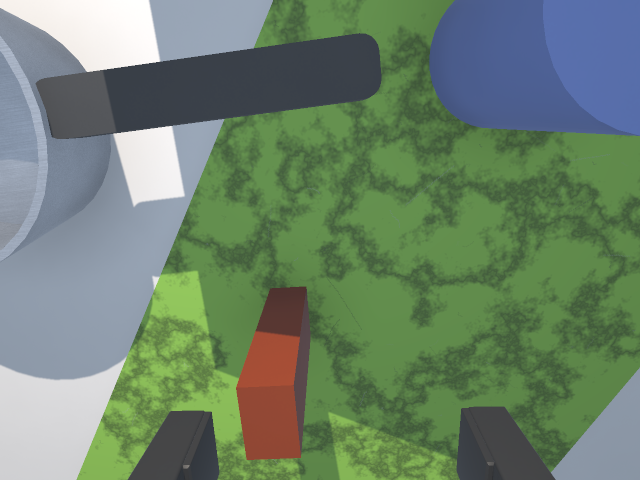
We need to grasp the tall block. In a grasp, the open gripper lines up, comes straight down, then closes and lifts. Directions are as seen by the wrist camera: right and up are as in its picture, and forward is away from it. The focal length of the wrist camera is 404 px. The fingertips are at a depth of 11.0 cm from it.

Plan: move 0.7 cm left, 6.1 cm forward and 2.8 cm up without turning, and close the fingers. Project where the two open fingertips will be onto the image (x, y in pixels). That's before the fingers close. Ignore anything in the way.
(235, 305) and (391, 301)

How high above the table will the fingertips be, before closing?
5.8 cm

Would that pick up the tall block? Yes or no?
No
